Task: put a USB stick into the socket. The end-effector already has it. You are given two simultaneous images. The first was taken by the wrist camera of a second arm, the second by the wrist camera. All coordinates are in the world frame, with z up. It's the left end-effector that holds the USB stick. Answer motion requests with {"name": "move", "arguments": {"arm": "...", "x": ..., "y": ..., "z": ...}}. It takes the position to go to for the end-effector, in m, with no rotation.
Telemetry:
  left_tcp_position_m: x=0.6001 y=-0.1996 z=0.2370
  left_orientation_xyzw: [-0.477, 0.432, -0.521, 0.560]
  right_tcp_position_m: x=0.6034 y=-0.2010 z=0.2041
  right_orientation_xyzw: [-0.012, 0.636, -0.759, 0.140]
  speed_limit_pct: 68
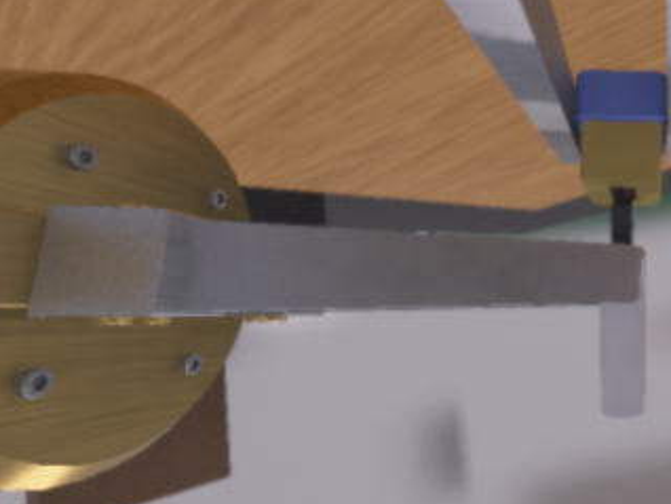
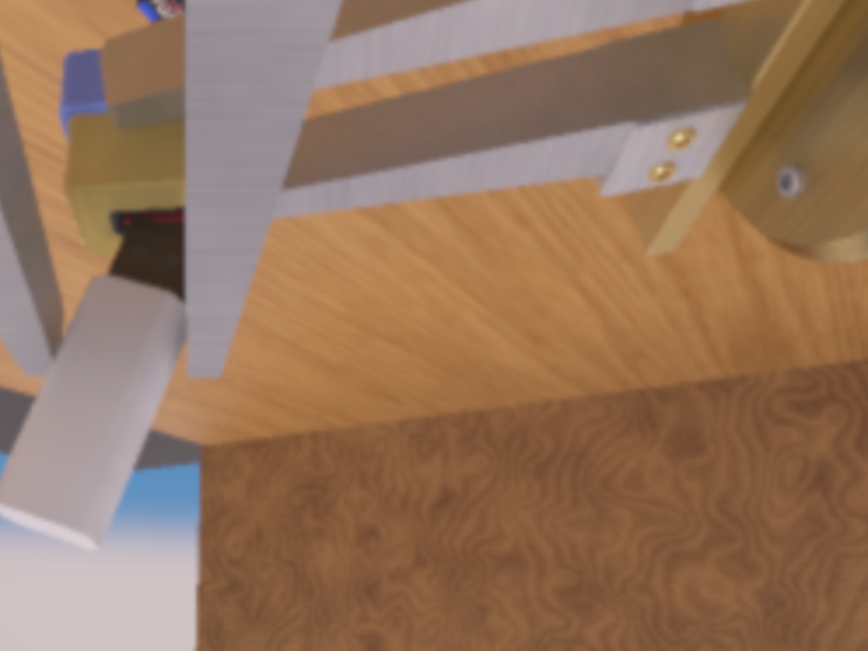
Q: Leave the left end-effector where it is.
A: {"name": "move", "arguments": {"arm": "left", "x": 0.6001, "y": -0.1996, "z": 0.2370}}
